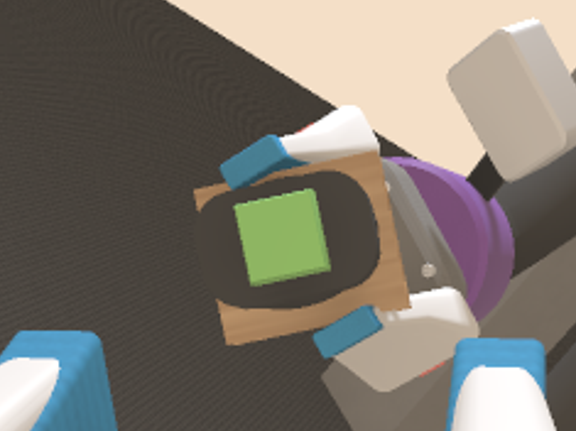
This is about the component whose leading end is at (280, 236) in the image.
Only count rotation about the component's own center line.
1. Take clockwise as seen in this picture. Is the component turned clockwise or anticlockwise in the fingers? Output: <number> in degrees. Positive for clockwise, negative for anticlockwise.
17
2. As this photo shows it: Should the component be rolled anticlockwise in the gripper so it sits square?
Yes
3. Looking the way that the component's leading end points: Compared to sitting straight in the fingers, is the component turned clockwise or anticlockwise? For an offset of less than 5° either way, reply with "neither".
Anticlockwise
